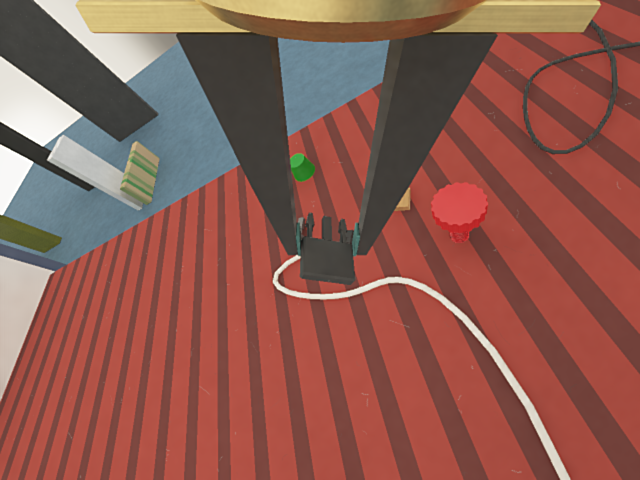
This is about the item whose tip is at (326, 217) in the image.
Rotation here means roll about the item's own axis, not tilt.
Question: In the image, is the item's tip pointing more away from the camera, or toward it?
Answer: away

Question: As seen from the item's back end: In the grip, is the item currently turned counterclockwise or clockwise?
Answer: clockwise
